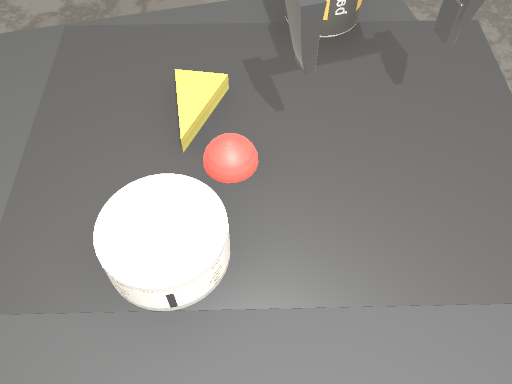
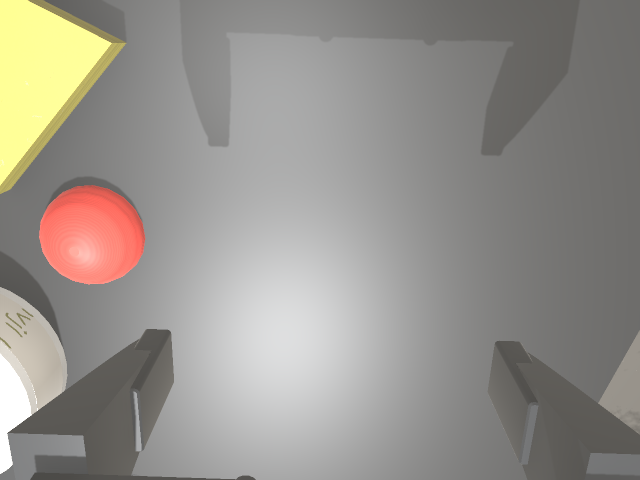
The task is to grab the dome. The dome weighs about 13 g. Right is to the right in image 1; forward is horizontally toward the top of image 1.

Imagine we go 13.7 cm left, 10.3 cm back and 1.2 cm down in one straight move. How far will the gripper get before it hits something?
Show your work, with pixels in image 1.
Path of the gripper's tip: (376, 50) to (156, 186)
Height above the table: 8.8 cm to 7.6 cm
Nothing is in the way.
Answer: All the way
